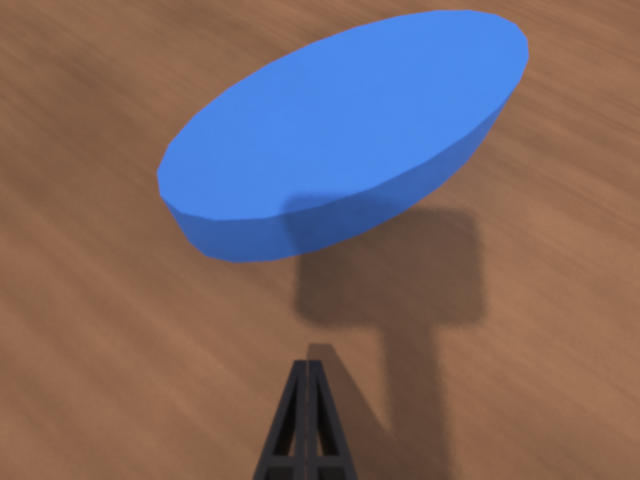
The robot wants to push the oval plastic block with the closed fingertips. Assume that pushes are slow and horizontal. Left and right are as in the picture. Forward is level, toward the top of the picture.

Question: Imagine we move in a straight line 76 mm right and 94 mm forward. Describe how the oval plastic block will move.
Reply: It slides along with almost no turn.
